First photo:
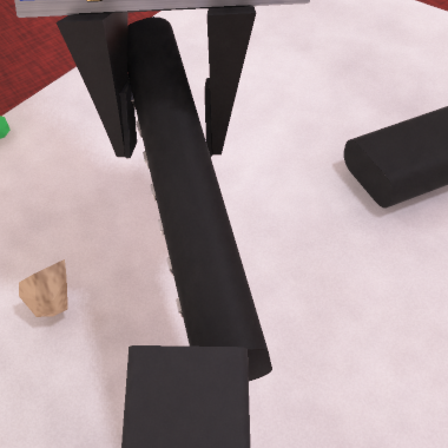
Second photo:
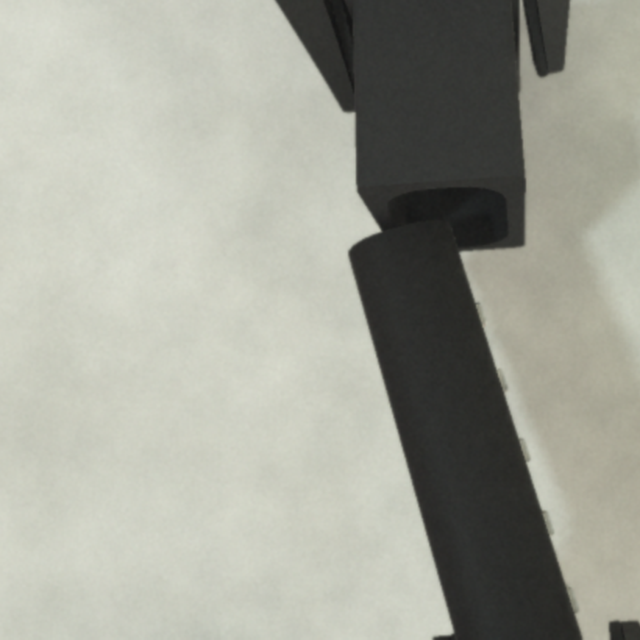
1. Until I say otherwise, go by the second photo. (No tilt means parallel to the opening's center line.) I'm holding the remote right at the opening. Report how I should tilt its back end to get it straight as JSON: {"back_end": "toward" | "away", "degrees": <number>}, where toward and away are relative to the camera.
{"back_end": "away", "degrees": 2}

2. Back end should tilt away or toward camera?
away

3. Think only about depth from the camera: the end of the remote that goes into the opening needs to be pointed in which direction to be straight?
Toward the camera

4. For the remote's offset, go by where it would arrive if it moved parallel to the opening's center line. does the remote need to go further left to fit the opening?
no

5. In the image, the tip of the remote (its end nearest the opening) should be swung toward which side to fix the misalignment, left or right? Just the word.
right

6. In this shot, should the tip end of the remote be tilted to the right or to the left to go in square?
It should be tilted to the right.

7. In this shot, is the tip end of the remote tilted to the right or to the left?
It's tilted to the left.

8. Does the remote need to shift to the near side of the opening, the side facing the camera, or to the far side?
near

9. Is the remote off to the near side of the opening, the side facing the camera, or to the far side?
far

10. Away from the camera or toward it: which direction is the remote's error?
Away from the camera.
